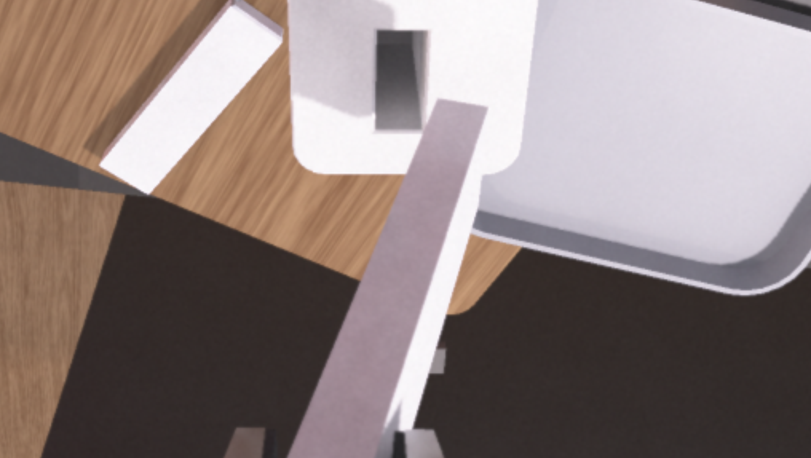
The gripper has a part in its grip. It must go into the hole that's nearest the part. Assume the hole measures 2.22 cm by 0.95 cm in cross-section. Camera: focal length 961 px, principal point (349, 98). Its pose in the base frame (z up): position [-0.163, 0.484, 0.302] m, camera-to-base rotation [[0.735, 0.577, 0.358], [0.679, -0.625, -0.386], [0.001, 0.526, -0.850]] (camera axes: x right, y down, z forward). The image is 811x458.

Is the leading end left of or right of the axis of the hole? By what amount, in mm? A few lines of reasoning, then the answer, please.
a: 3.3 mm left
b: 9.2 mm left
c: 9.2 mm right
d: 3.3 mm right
Leading end at (459, 149), hole at (400, 83)
Gap along the axis ≈ 14.7 mm
Pushed straight in, it lands at (451, 106)
Its miss has a component of 47.9 px right
Scale that way ≈ 5.23 px/mm
Offset = 47.9 / 5.23 = 9.2 mm
So: c
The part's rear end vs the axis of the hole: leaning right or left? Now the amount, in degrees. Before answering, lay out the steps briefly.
Leading end at (459, 149)
50 mm back along its center line: (388, 351)
If it were straight, that would be at (495, 359)
The difference has a component of 105.1 px left
At about 7.3 px/mm, that's 105.1 / 7.3 = 14.4 mm
Its rear end leans asin(14.4 / 50) = 17° that way, so its leading end points right
So: Left, 17°
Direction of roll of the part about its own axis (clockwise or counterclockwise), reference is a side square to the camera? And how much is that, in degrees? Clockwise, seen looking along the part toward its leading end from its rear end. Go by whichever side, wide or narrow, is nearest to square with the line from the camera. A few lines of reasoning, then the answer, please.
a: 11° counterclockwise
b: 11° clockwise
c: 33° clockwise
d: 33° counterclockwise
Across its leading end, its midline runs from (439, 146) to (479, 153)
Square to the camera, that would run from (440, 143) to (478, 156)
So it's rolled about 11° counterclockwise
So: a
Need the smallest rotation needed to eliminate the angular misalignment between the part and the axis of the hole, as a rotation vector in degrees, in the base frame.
[-12, 12, 0]
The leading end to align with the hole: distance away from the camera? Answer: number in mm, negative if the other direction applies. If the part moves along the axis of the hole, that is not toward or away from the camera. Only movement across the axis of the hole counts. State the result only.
-6.8
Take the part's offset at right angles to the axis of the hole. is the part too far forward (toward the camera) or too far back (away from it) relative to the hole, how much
too far back, 6.8 mm
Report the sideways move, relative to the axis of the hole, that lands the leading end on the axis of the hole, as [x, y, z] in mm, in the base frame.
[-11.0, -3.0, 0.0]
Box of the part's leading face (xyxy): [436, 100, 484, 196]
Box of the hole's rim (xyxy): [374, 31, 428, 131]
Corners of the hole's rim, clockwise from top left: (376, 31), (428, 31), (422, 131), (374, 131)
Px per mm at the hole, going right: 5.3
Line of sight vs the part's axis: 36°
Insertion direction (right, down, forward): [0.00, -0.53, 0.85]
